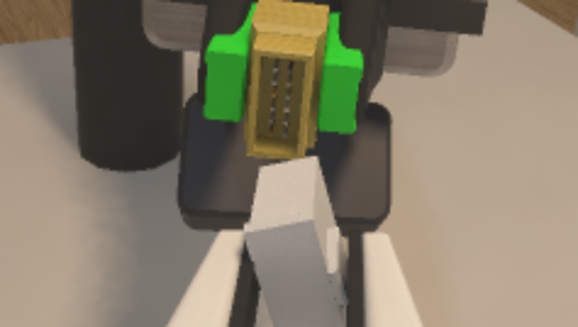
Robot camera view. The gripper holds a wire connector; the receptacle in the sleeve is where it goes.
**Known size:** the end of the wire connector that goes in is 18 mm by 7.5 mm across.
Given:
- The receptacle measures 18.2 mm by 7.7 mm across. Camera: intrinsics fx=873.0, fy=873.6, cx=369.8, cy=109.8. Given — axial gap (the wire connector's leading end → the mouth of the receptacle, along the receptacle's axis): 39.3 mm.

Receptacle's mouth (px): [279, 106]
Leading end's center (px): [305, 218]
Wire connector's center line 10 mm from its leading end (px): [302, 261]
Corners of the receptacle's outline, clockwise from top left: [260, 55], [305, 60], [297, 155], [253, 150]
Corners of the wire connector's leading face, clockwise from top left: [260, 166], [317, 154], [348, 268], [295, 278]
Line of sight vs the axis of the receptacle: 24.9 degrees
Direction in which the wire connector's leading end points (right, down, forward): [-0.02, -0.42, 0.91]
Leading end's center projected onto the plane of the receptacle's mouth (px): [320, 99]

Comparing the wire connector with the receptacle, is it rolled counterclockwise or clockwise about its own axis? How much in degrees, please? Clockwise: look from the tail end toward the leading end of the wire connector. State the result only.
19.0 degrees counterclockwise

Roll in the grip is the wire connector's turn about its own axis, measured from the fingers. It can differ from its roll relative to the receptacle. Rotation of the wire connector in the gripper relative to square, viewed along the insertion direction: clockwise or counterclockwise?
Counterclockwise

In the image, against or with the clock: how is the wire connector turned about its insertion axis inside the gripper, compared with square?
against the clock

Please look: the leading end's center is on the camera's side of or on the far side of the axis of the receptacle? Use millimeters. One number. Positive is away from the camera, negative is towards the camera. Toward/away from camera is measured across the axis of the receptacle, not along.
-2.7

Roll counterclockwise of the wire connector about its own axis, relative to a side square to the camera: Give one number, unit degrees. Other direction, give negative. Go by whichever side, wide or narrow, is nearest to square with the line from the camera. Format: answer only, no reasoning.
18.1
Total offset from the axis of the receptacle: 7.3 mm
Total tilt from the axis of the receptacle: 1.2 degrees
